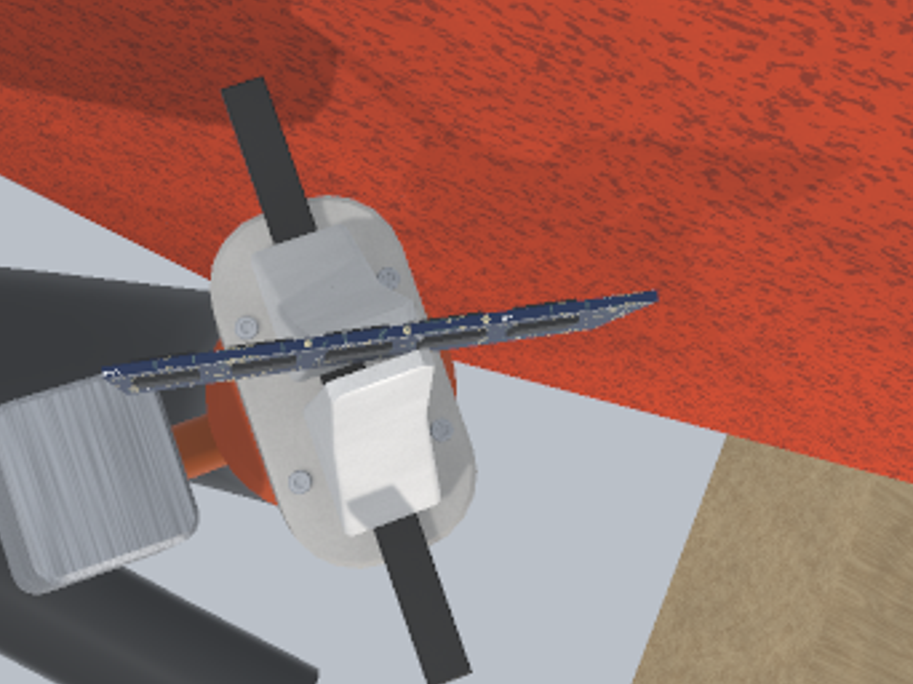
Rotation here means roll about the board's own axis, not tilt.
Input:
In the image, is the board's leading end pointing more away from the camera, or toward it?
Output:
Toward
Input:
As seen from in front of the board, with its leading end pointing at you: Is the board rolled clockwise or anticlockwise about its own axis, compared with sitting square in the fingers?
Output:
Clockwise
